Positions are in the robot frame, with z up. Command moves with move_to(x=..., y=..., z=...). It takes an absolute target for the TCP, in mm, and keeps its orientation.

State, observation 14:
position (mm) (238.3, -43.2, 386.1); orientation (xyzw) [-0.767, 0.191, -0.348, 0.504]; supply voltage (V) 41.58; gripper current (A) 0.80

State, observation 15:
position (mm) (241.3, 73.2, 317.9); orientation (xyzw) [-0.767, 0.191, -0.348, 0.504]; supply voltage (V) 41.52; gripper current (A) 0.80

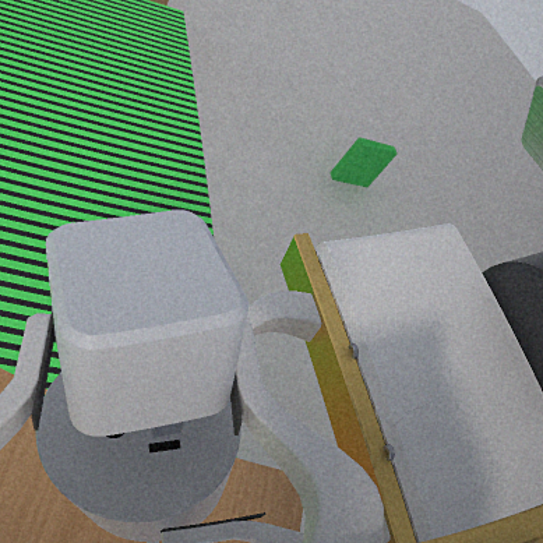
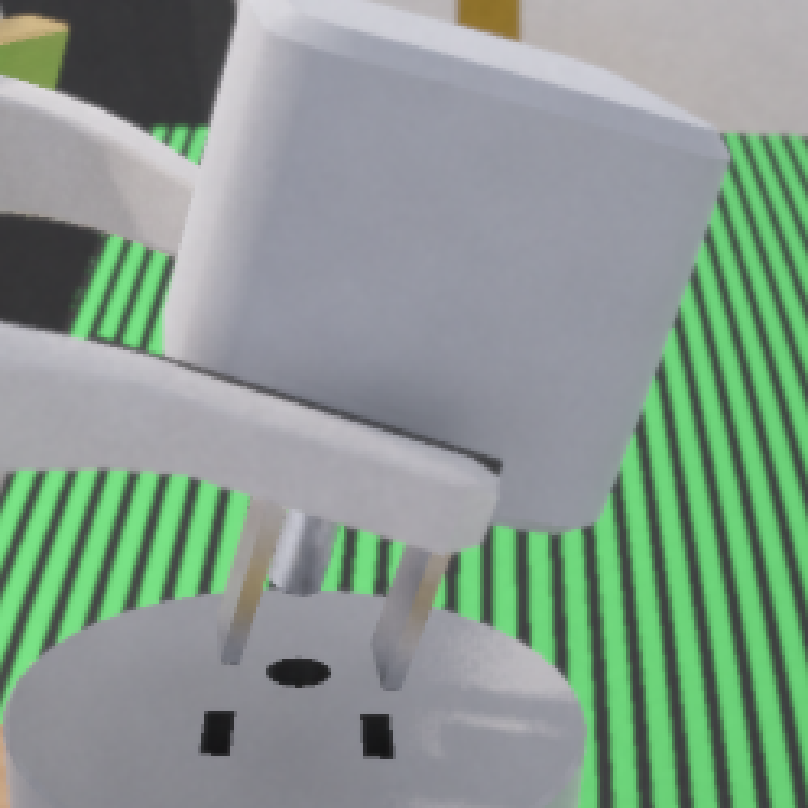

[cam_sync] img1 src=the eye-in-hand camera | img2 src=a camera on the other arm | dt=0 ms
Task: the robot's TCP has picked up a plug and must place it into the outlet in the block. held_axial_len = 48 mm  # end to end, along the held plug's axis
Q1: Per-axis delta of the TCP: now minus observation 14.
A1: (3.0, 116.4, -68.2)
